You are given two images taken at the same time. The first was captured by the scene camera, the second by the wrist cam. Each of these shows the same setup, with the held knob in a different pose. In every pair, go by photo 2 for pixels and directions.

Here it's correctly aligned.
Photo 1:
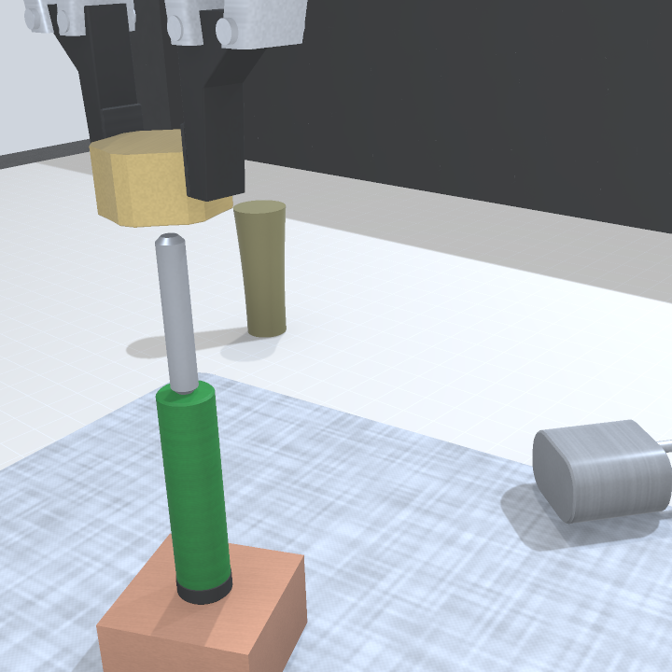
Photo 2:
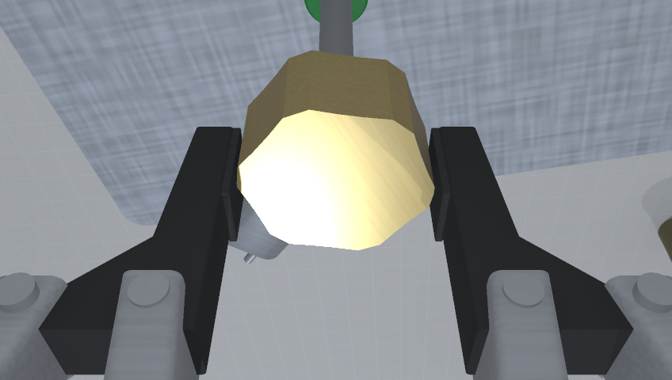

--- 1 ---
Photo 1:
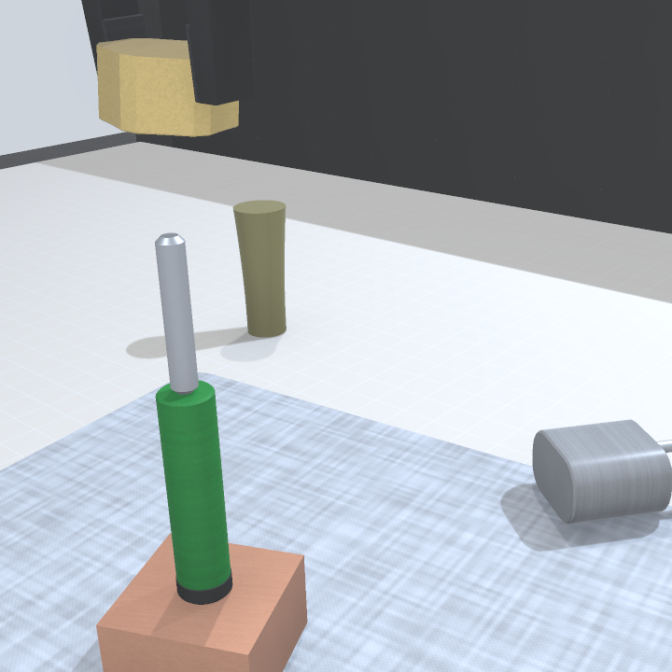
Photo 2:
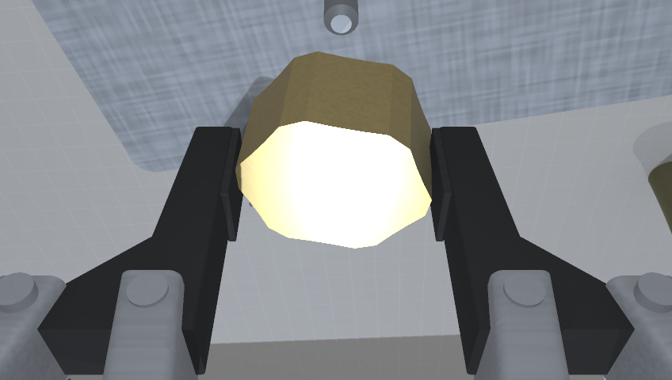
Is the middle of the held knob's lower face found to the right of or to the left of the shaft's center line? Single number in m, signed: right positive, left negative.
-0.0001

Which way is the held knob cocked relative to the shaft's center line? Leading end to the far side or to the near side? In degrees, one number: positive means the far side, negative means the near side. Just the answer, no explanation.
-3

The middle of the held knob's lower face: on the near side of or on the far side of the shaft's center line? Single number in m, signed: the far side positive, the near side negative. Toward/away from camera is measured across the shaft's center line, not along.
0.0030
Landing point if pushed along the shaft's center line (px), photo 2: [340, 37]

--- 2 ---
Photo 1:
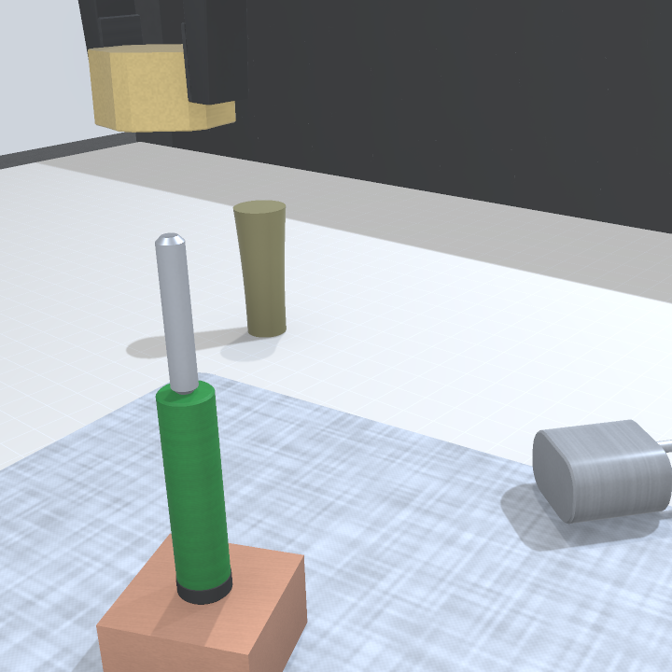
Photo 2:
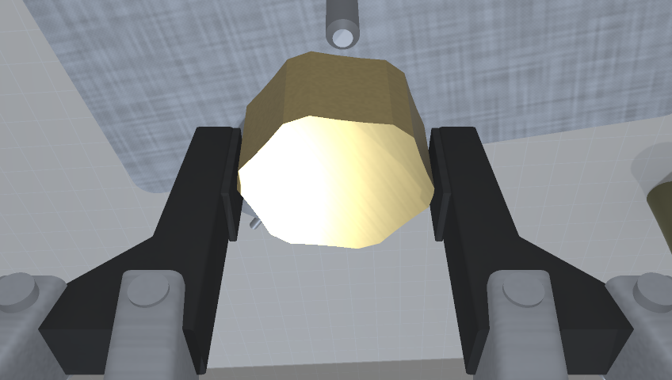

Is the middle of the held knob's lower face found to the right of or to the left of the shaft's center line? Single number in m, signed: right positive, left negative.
-0.0015

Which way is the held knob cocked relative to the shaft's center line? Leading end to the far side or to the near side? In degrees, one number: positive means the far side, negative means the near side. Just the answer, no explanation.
-2

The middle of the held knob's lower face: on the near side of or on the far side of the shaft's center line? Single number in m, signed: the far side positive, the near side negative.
0.0012
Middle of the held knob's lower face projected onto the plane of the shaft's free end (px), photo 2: [334, 43]
